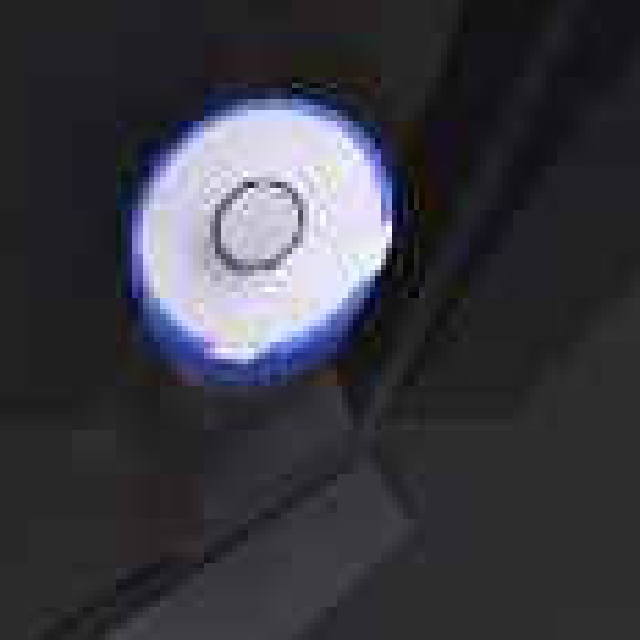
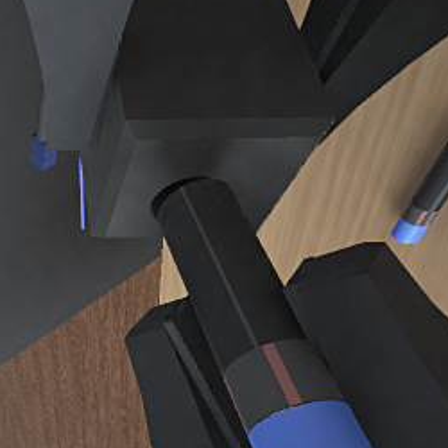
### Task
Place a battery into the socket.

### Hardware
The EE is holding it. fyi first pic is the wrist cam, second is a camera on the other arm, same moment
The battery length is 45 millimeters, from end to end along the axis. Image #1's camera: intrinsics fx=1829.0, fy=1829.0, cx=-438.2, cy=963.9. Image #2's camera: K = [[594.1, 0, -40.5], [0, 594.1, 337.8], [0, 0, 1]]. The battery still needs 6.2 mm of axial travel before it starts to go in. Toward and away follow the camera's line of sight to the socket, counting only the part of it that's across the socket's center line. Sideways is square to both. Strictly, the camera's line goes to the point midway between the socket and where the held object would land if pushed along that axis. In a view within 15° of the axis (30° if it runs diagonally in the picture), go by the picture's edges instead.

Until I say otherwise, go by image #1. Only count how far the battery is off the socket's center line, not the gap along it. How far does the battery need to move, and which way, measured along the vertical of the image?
5.9 mm toward the top
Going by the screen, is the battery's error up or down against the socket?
The error is down on the screen.
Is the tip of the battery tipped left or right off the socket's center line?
right
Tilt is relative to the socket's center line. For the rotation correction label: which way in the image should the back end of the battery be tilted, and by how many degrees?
Right, 9°
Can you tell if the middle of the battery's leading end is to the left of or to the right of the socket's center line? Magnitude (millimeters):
3.9 mm left
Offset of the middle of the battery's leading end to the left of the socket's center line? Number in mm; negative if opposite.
+3.9
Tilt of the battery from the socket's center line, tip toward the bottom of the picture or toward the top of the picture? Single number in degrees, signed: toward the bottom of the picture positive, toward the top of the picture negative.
+1
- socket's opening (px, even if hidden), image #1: (293, 264)
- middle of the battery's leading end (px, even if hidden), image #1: (240, 349)
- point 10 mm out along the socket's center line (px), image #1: (326, 242)
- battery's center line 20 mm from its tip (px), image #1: (246, 307)
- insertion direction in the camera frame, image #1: [0.18, -0.23, 0.96]
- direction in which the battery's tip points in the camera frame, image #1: [0.33, -0.20, 0.92]
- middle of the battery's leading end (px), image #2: (193, 205)
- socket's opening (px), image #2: (187, 202)
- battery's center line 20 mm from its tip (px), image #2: (247, 318)
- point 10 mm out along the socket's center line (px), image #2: (200, 254)
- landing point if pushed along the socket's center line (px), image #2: (185, 172)
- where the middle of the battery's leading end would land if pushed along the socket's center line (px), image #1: (224, 358)
